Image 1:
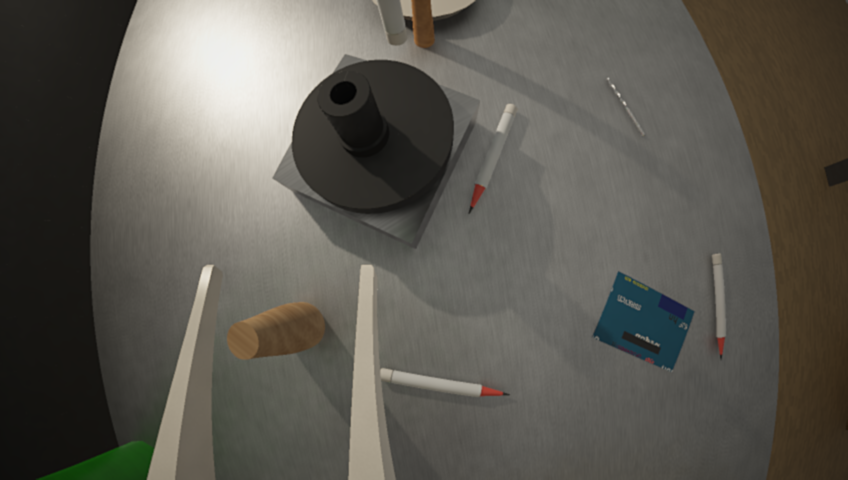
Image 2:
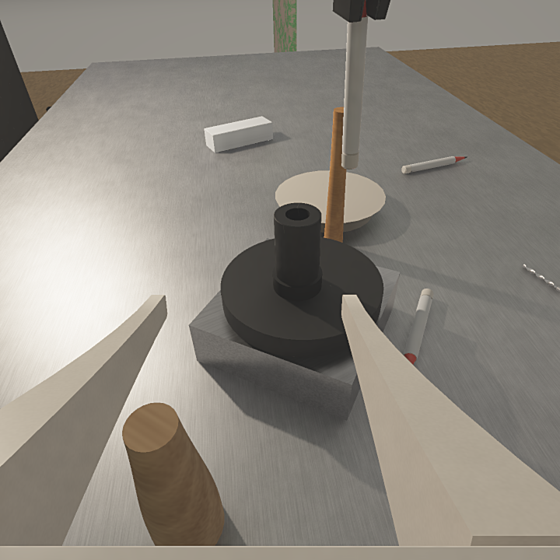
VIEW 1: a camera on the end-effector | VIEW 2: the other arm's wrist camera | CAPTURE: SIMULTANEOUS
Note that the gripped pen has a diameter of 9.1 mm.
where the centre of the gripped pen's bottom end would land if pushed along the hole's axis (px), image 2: (346, 201)
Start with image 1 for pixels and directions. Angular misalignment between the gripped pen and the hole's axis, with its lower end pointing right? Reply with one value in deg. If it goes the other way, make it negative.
1.2
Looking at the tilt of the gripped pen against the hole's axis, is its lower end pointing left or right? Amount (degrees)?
right, 1.2 degrees
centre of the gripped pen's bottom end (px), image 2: (349, 166)
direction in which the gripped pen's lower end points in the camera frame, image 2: [0.05, 0.78, 0.62]
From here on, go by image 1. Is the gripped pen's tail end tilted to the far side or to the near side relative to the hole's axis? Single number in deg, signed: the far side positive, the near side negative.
1.3
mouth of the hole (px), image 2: (297, 214)
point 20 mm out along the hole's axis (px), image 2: (297, 181)
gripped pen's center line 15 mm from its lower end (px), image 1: (392, 17)
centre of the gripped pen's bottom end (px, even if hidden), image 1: (397, 39)
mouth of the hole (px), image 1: (343, 92)
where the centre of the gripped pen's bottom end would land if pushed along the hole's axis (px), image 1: (402, 65)
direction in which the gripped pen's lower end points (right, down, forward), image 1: [0.08, 0.14, 0.99]
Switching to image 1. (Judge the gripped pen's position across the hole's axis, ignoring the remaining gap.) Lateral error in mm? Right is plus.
32.1 mm
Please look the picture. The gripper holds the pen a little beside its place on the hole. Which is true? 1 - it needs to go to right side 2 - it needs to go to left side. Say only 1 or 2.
2
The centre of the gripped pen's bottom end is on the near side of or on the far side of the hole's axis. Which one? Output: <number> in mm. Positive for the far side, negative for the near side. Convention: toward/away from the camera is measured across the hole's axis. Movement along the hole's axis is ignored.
3.9
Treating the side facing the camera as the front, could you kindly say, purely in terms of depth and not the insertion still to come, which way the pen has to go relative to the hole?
Toward the front
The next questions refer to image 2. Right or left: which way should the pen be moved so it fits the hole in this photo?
left
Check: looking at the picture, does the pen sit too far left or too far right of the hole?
Too far right
